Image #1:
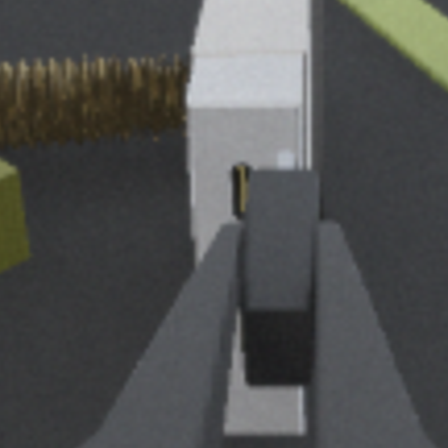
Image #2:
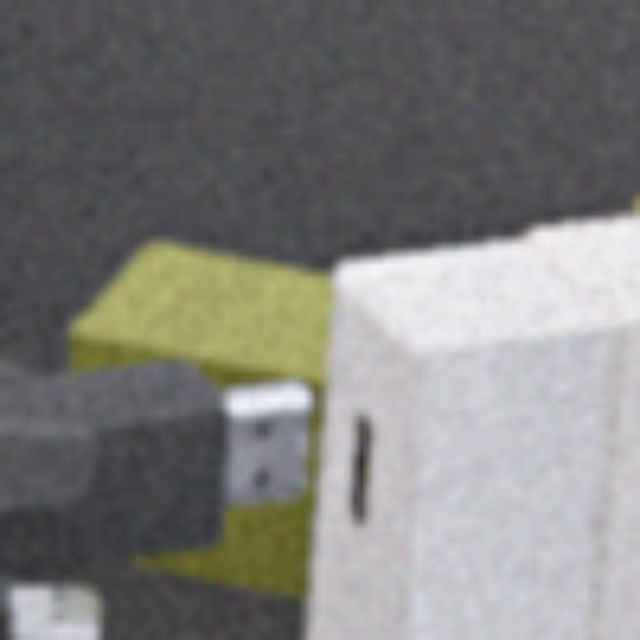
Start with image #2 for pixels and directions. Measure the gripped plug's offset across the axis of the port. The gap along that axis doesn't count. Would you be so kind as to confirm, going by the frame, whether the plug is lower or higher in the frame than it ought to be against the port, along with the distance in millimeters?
Higher, 3 mm

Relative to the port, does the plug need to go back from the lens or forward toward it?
Back from the lens, 8 mm.
